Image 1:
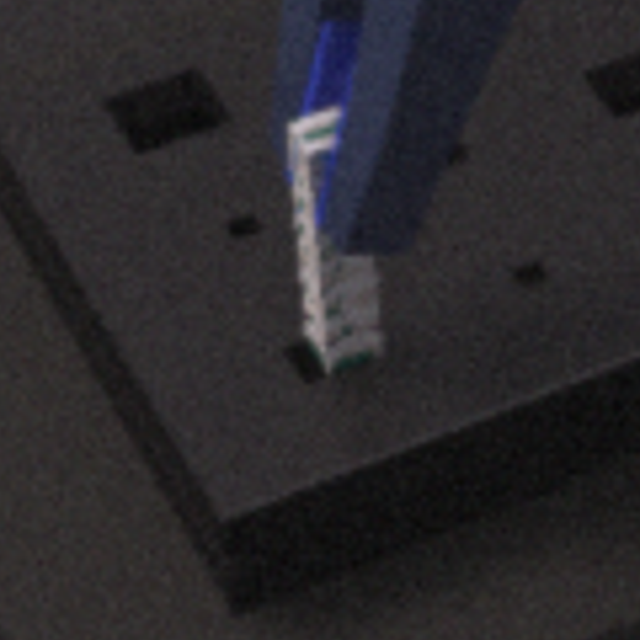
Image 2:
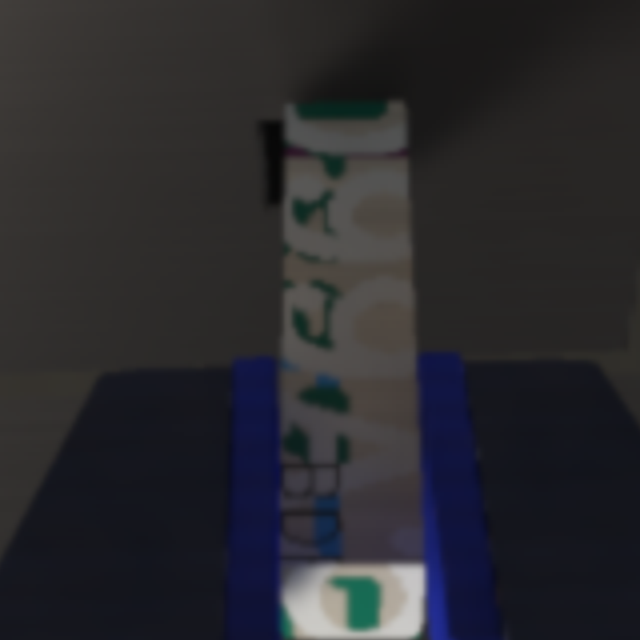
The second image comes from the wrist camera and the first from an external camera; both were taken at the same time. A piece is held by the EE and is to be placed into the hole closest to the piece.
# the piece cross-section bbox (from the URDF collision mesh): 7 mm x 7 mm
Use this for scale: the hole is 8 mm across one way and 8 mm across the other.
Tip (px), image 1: [345, 347]
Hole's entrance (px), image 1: [324, 352]
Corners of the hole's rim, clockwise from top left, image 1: [282, 345], [342, 322], [367, 359], [306, 382]
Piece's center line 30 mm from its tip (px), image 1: [325, 141]
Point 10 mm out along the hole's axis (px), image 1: [315, 286]
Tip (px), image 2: [345, 144]
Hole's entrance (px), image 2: [329, 165]
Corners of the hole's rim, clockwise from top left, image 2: [261, 124], [394, 118], [394, 204], [269, 209]
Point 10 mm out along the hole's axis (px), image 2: [334, 294]
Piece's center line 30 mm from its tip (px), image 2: [351, 571]
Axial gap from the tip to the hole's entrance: 0.4 mm
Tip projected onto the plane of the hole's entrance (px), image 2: [345, 139]
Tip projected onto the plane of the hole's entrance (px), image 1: [345, 350]
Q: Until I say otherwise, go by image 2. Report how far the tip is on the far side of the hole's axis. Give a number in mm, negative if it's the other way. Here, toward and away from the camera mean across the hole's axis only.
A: -2.4
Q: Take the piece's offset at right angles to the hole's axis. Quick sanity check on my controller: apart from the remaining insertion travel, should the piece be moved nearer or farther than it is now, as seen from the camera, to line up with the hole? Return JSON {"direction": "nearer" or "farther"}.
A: {"direction": "farther"}
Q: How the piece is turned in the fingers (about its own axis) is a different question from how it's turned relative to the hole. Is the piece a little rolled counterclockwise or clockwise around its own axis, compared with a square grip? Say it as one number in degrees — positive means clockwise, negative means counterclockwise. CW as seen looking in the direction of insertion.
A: 0
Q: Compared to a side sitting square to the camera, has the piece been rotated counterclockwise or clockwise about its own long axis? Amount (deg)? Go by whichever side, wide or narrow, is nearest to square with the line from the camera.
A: Clockwise, 1°
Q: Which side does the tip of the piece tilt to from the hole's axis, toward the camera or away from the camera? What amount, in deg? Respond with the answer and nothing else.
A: Away, 2°
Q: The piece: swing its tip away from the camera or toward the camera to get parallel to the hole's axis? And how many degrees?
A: Toward, 2°
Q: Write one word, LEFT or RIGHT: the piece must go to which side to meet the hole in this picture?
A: LEFT
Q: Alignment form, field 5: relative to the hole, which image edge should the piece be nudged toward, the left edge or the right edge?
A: Left edge
